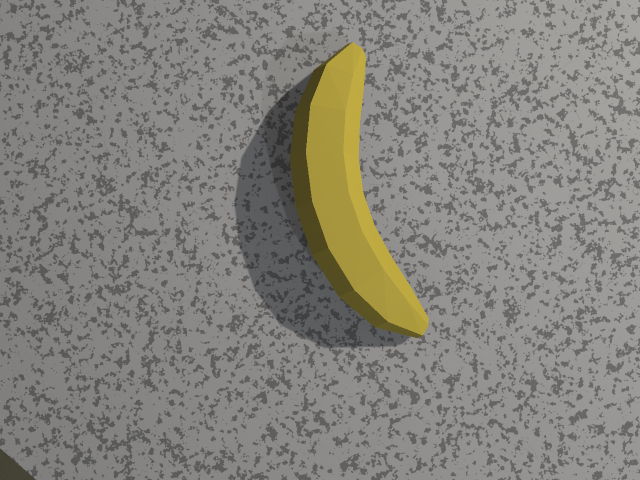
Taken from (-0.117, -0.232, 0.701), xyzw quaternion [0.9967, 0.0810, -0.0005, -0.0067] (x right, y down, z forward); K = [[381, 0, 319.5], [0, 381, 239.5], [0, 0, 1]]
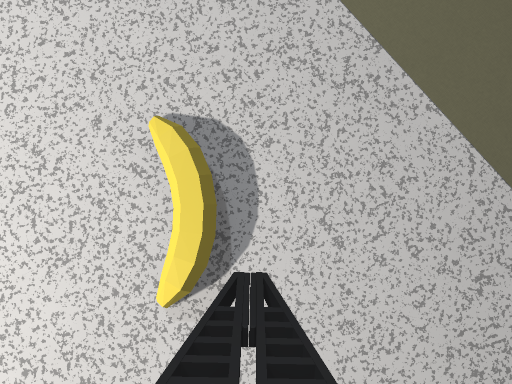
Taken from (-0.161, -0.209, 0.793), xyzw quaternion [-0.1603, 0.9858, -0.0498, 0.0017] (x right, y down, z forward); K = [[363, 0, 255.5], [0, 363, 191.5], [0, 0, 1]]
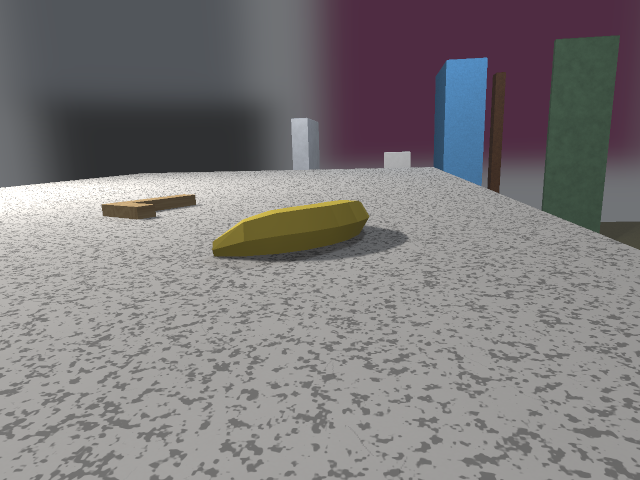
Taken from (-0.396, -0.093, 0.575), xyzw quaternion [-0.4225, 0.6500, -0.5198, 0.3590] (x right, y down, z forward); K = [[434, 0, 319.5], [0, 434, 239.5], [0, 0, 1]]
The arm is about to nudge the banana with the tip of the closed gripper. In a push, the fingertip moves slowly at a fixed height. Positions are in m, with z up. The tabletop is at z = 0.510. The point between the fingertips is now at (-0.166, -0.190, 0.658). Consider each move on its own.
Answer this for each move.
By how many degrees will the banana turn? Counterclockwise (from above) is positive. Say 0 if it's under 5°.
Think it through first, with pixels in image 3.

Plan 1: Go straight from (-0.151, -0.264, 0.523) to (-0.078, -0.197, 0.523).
Center of mass: (315, 224)
Path: (415, 226) to (287, 220)
Looking along the push, its line passes 0.013 m right of the center of mass.
Pushing on the right turns it counterclockwise.
Answer: 44

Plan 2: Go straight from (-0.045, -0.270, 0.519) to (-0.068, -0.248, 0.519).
Center of mass: (315, 224)
Path: (352, 213) to (340, 218)
The line of the push goes through the center of mass.
That leaves almost no lever to turn it.
Answer: 0
